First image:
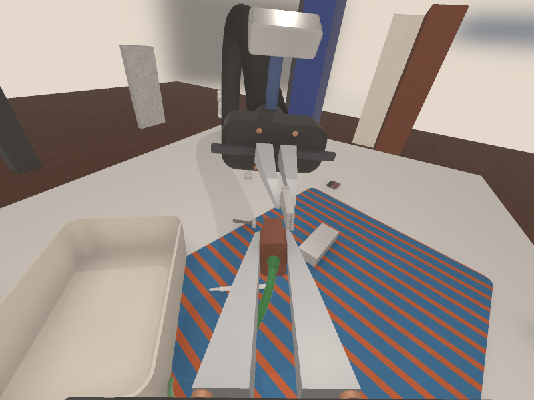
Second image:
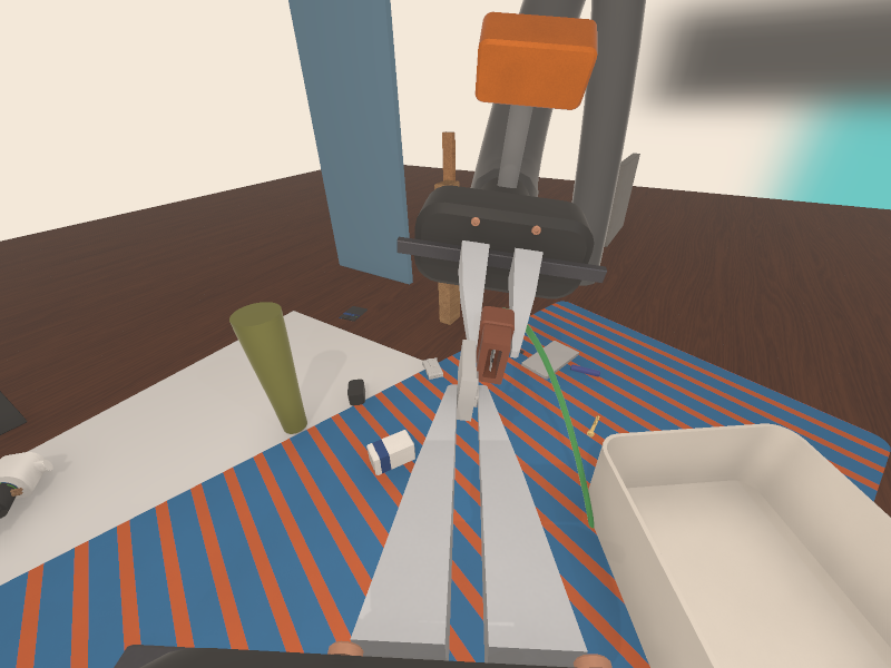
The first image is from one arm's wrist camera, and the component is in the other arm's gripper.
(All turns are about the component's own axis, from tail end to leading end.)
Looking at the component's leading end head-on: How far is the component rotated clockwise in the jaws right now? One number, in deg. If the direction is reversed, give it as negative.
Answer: -8

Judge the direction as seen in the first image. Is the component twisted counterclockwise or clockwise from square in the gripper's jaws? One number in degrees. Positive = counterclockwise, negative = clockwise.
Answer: 8

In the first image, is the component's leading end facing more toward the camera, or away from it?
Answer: Toward
